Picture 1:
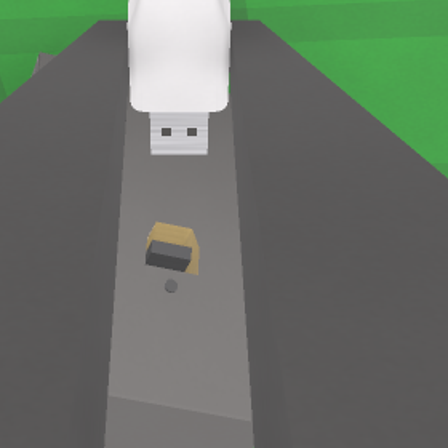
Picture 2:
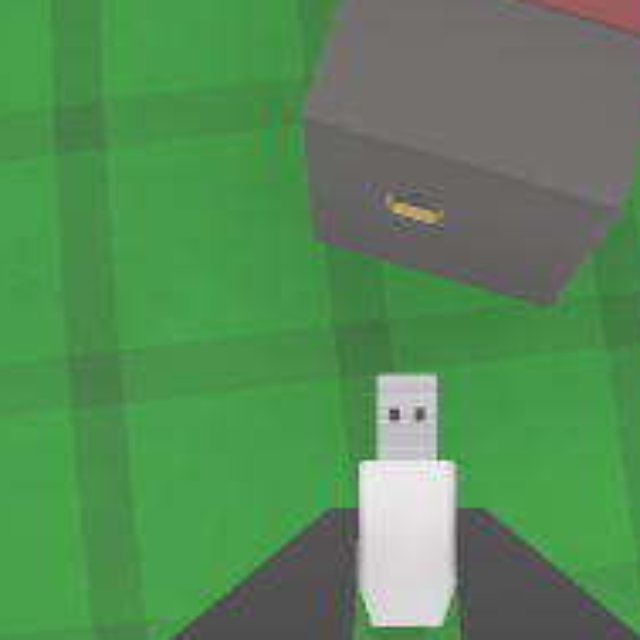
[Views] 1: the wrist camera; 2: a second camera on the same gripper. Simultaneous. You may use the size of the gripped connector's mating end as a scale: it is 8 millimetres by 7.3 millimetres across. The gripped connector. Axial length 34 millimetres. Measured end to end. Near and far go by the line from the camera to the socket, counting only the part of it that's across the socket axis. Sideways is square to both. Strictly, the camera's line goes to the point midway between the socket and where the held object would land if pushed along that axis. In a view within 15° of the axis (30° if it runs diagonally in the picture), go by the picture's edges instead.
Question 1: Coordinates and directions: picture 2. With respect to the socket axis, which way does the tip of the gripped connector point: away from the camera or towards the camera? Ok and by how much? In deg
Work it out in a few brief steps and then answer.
If it were straight, the gripped connector would be seen about 80° from end-on
It's seen about 80° from end-on
Its rear end leans 80 - 80 = 0°
=> 0°

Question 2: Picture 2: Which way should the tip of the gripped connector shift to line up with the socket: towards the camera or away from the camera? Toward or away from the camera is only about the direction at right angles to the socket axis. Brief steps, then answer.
Picture 2: tip at (407, 378), socket at (413, 209)
Picture 1: tip at (179, 134), socket at (173, 247)
Let g be the gap along the axis, d the offset away from picture 2's camera, and s the offset to the right in picture 2
s ≈ 5.8 mm
In picture 2 it looks 22.7 mm out along the axis: 0.95 g + 0.3 d - 0.01 s = 22.7
In picture 1 it looks 14.0 mm out along the axis: 0.56 g + 0.77 d - 0.3 s = 14.0
Solving: g = 22.7 mm, d = 3.9 mm
=> towards

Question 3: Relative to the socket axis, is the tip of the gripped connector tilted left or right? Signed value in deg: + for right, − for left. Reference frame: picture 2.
-16

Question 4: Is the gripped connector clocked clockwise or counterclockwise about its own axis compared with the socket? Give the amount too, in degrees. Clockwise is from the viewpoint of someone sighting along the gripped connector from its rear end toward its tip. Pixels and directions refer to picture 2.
3° counterclockwise

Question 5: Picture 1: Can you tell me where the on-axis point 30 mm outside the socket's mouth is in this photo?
(232, 136)

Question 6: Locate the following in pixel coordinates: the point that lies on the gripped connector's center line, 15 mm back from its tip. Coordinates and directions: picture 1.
(179, 68)

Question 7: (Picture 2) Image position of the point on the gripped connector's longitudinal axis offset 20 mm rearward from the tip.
(407, 522)

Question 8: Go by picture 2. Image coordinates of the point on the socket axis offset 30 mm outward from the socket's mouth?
(352, 413)

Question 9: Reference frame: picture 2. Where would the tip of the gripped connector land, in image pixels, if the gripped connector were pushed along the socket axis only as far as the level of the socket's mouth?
(450, 229)

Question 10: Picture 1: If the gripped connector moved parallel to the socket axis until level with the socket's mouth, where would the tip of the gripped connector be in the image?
(139, 216)

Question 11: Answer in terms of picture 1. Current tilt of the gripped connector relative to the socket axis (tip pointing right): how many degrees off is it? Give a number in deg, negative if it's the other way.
15

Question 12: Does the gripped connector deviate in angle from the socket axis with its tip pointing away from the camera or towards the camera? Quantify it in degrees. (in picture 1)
6° away
